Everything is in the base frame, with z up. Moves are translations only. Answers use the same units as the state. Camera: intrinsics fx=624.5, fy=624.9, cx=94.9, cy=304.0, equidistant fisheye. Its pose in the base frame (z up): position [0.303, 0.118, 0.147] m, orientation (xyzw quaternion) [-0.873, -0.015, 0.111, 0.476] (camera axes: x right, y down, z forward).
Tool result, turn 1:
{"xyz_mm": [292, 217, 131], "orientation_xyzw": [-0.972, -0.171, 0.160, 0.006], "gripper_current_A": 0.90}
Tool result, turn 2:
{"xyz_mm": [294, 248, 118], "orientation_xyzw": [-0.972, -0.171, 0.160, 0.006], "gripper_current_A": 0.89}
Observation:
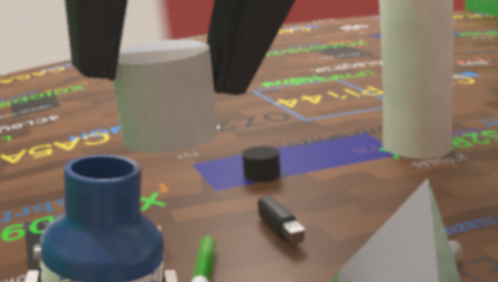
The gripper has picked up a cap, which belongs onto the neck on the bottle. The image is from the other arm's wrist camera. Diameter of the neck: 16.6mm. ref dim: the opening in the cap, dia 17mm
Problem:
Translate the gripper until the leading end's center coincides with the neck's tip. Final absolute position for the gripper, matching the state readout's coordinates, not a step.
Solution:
[279, 243, 114]
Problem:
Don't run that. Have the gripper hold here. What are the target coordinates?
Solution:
[294, 248, 118]
